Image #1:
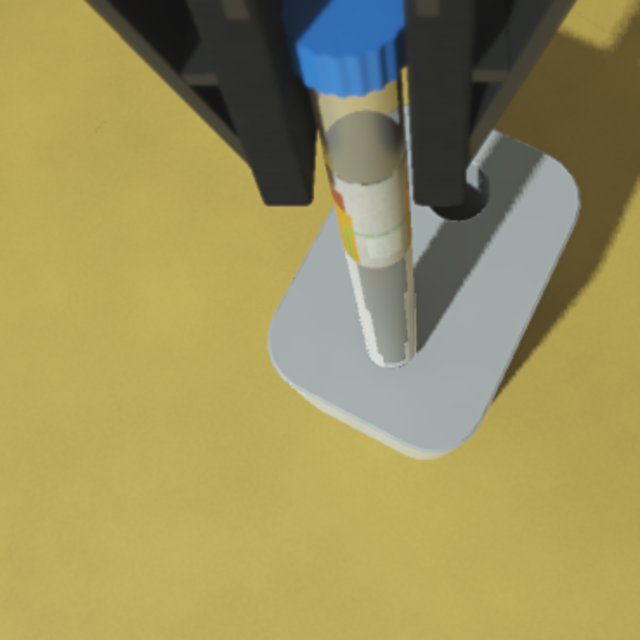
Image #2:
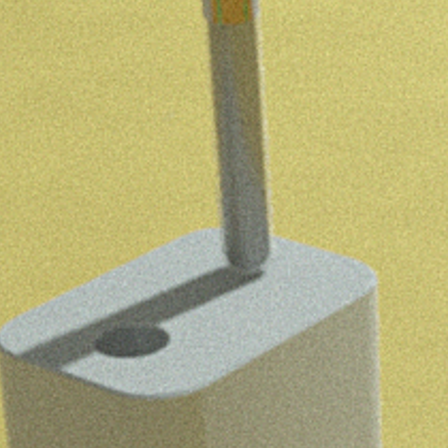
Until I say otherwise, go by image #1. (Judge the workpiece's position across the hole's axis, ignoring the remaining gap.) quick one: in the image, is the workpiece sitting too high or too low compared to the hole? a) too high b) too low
b
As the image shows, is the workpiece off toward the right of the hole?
No
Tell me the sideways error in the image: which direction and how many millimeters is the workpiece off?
Left, 13 mm
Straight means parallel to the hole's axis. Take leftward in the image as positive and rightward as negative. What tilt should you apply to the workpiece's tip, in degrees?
2°
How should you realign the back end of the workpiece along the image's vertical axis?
Tilt it down
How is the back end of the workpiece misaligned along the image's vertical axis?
Tilted up
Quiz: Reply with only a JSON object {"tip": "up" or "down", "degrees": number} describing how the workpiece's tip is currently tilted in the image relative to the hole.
{"tip": "down", "degrees": 9}
